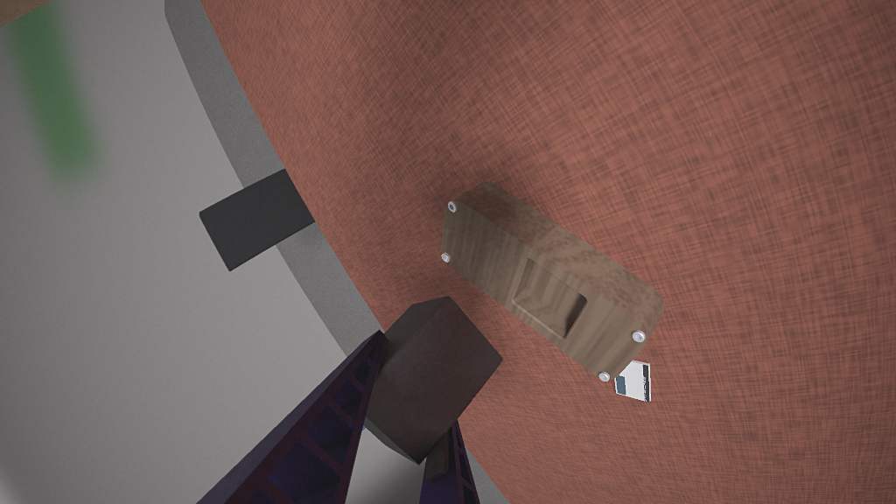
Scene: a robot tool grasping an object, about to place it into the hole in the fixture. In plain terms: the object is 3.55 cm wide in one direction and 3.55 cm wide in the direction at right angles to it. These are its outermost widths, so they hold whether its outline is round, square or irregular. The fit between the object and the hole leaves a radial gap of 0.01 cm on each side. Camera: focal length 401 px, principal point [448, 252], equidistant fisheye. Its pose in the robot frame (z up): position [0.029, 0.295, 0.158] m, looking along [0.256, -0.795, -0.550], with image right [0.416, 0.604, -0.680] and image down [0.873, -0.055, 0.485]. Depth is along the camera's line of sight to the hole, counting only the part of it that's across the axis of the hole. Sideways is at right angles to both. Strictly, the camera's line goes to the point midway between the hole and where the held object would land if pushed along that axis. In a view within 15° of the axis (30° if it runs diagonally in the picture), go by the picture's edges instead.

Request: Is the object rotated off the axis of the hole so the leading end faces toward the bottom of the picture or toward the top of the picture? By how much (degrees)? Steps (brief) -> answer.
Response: Leading end at [454, 331]
50 mm back along its center line: [375, 421]
If it were straight, that would be at [364, 407]
The difference has a component of 17.3 px toward the bottom of the picture
At about 2.66 px/mm, that's 17.3 / 2.66 = 6.5 mm
Its rear end leans asin(6.5 / 50) = 7° that way, so its leading end points toward the top of the picture
Answer: Up, 7°

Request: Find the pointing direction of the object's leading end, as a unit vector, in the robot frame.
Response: [-0.15, 0.00, -0.99]

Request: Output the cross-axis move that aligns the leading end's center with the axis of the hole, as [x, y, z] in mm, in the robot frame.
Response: [20.6, 2.9, 0.0]

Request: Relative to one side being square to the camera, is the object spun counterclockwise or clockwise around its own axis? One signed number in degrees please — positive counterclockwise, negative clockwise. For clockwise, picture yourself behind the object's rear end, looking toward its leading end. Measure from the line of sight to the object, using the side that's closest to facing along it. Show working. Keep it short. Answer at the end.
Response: Across its leading end, its midline runs from [428, 300] to [480, 360]
Square to the camera, that would run from [423, 304] to [487, 358]
So it's rolled about 21° clockwise
Answer: -21

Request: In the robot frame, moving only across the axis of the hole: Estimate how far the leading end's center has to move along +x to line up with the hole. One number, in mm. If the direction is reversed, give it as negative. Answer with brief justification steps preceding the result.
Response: Move toward the bottom of the picture ≈ 19.0 mm, along [0.84, 0.54, 0.00]
Move to the far side ≈ 8.6 mm, along [0.54, -0.84, 0.00]
x: 19.0 × 0.84 + 8.6 × 0.54 = 20.6 mm
Answer: 20.6

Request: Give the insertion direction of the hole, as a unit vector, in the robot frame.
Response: [0.00, 0.00, -1.00]
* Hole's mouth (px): [546, 301]
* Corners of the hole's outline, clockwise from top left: [527, 258], [586, 300], [563, 340], [511, 301]
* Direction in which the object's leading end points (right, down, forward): [0.61, -0.61, 0.51]
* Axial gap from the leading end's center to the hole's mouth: 54.1 mm
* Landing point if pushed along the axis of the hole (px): [528, 266]
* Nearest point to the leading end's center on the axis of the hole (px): [478, 369]
